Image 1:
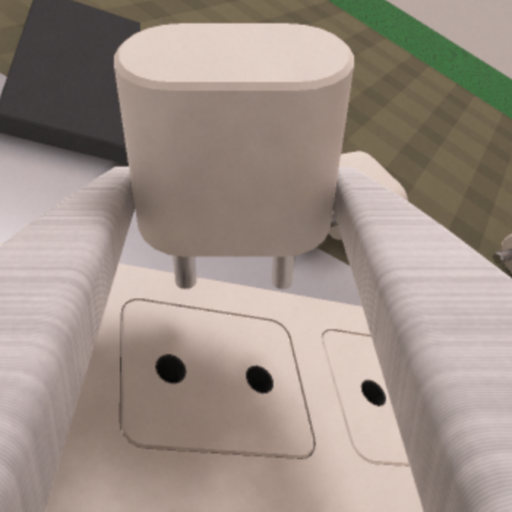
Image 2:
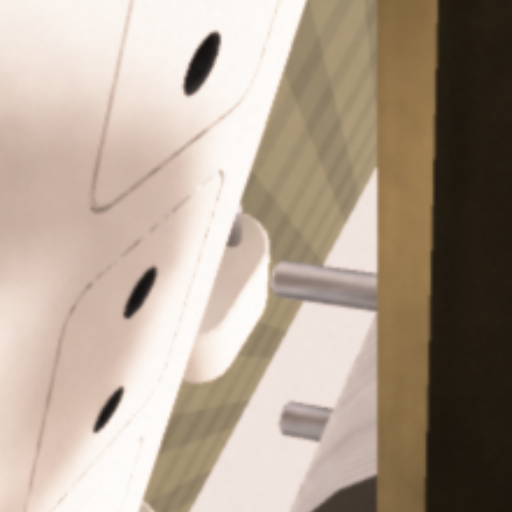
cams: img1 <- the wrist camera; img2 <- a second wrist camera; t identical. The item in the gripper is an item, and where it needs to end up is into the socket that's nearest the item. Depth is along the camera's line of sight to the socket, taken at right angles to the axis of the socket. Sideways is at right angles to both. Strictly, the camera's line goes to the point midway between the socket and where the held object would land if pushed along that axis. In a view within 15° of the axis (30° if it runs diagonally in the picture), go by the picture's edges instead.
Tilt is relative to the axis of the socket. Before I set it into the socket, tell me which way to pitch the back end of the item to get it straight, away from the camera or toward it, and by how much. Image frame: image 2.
Away from the camera by 17°

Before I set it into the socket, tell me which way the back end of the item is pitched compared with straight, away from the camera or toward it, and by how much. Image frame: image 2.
Toward the camera by 17°

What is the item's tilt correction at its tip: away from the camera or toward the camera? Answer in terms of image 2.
The tip needs 17° toward the camera.

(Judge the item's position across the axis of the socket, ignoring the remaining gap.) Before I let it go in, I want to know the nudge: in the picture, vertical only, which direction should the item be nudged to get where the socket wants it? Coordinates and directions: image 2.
Down

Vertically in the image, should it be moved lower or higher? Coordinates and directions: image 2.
Lower

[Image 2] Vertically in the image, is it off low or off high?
High

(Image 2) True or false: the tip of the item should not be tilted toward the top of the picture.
False

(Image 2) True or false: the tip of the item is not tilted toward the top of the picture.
True

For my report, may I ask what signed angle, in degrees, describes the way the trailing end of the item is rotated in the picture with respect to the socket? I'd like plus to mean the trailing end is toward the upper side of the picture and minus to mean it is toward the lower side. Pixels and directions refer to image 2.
+16°

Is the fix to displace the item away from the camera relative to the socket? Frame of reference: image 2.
No

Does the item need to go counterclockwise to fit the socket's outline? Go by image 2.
Yes

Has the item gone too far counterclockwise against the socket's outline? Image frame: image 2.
No

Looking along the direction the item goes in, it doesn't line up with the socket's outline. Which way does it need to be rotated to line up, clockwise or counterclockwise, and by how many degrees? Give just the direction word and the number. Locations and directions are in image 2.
counterclockwise 8
